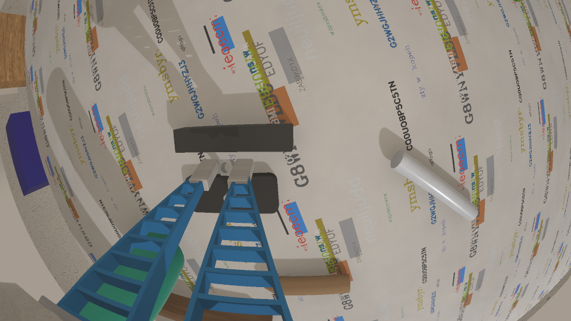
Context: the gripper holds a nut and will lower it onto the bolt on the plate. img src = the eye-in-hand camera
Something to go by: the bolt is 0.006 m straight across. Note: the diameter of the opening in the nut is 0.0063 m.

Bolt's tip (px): (227, 198)
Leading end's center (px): (229, 167)
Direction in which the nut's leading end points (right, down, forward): [0.25, -0.02, 0.97]
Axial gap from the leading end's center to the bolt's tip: 7.1 mm
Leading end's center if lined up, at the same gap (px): (223, 203)
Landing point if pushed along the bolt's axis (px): (232, 164)
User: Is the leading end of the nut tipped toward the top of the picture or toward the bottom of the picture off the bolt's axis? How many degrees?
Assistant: Unclear from this view: probably between 5° up and 26° down. I'd look again from closer, or from another side.
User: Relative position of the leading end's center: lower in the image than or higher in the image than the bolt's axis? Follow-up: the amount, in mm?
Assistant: 24.4 mm higher
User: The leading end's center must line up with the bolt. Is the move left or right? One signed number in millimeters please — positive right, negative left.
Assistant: -5.6
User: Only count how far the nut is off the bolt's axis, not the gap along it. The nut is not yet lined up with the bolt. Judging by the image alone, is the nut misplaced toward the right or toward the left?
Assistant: Toward the right
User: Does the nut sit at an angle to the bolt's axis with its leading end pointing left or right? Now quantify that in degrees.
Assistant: Unclear from this view: probably between 1° right and 32° right. I'd look again from closer, or from another side.
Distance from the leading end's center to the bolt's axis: 25.1 mm
